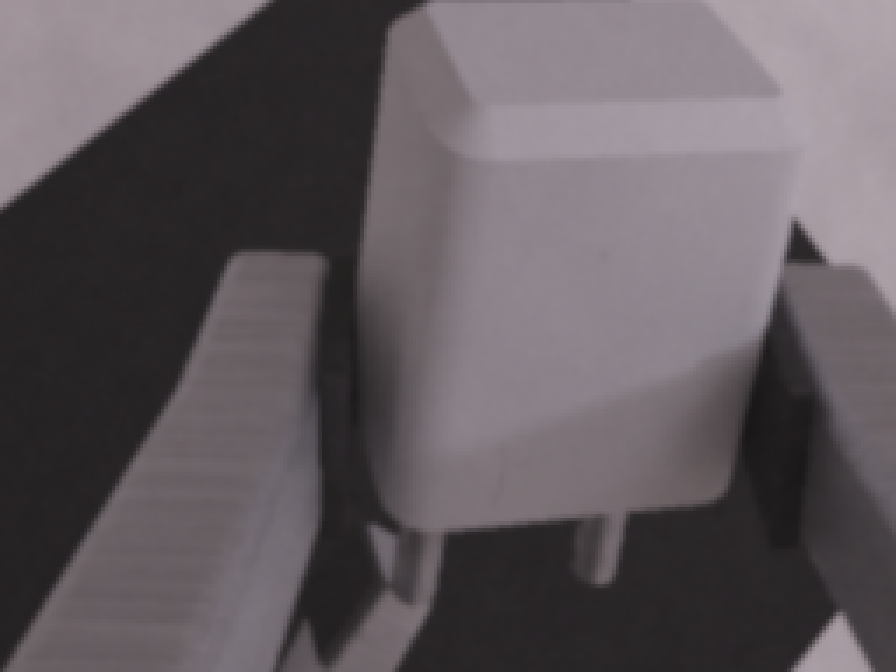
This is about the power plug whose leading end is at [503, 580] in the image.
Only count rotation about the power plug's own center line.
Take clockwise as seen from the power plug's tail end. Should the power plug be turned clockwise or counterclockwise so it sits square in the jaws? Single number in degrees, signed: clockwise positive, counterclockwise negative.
14
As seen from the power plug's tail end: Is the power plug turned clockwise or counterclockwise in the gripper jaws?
Counterclockwise
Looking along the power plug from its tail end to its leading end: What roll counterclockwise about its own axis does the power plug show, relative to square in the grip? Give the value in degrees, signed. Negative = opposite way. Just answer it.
14
